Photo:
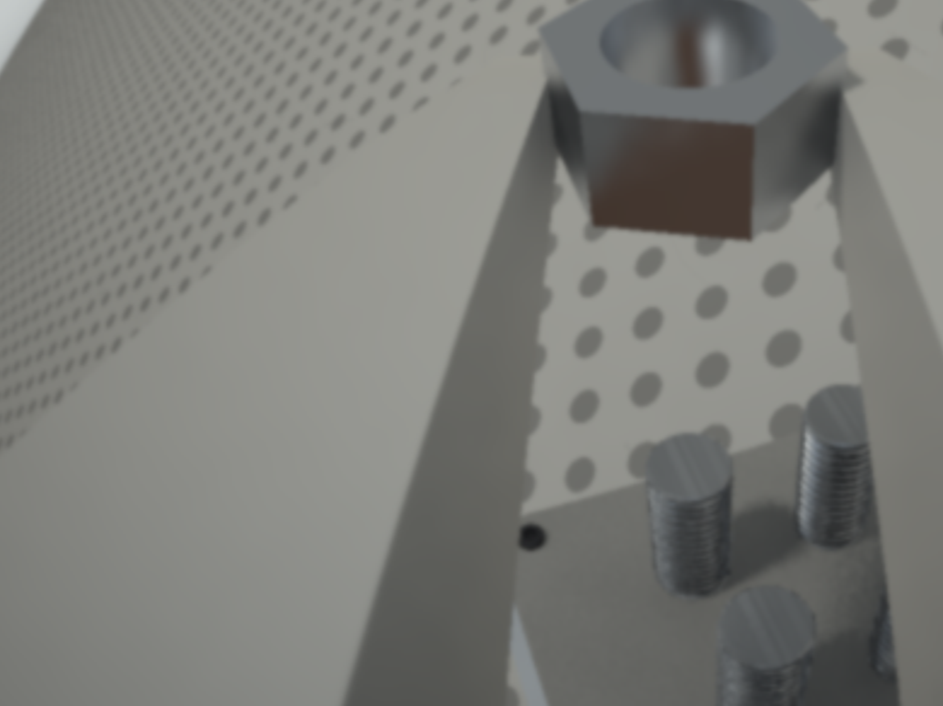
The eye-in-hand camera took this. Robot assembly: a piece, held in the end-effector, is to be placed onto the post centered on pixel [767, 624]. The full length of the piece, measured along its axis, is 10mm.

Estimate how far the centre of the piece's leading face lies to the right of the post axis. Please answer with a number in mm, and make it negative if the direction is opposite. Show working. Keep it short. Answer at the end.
Leading end at (692, 151), post at (767, 624)
Gap along the axis ≈ 64.9 mm
Pushed straight on, it lands at (701, 583)
Its miss has a component of 67.4 px left
Scale that way ≈ 8.42 px/mm
Offset = 67.4 / 8.42 = 8.0 mm
Answer: -8.0

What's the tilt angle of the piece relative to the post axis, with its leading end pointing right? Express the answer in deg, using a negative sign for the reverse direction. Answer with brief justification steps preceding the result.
Leading end at (692, 151)
10 mm back along its center line: (689, 39)
If it were straight, that would be at (690, 36)
The difference has a component of 0.1 px right
At about 14.19 px/mm, that's 0.1 / 14.19 = 0.0 mm
Its tail end leans asin(0.0 / 10) = 0° that way
Answer: 0

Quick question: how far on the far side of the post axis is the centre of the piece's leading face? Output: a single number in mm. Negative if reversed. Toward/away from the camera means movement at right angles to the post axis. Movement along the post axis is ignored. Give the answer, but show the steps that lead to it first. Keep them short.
Leading end at (692, 151), post at (767, 624)
Gap along the axis ≈ 64.9 mm
Pushed straight on, it lands at (701, 583)
Its miss has a component of 39.6 px to the far side
Scale that way ≈ 7.11 px/mm
Offset = 39.6 / 7.11 = 5.6 mm
Answer: 5.6
